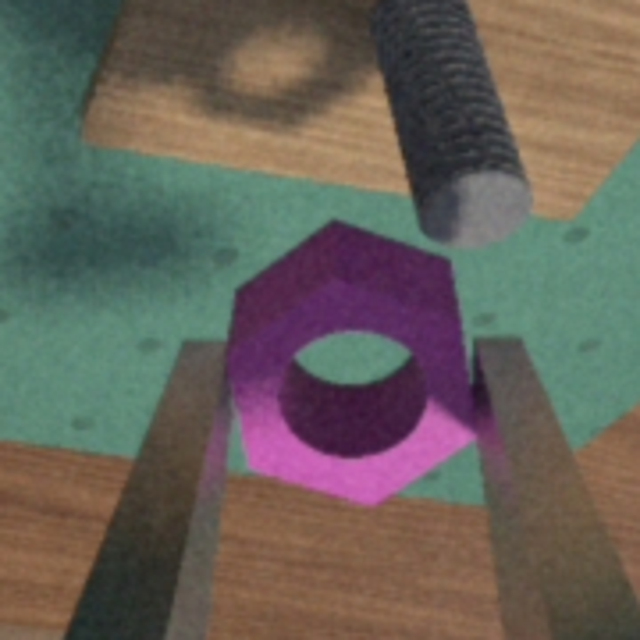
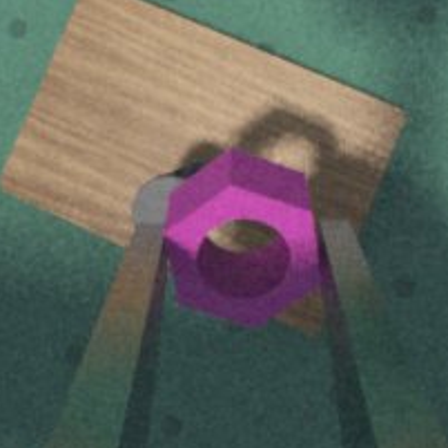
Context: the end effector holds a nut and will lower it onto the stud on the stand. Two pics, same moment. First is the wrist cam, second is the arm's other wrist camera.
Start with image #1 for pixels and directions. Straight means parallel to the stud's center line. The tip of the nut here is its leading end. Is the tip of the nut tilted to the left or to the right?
The tip is tilted to the right.
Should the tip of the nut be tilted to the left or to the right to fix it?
The tip should be tilted to the left.
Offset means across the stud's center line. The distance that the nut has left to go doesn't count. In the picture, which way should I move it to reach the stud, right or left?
right
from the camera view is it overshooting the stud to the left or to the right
to the left
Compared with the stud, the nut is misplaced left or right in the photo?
Left
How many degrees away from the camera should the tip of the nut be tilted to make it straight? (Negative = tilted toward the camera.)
-26°
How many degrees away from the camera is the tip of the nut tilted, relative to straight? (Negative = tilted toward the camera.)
26°
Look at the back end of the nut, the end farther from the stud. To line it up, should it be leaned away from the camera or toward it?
Away
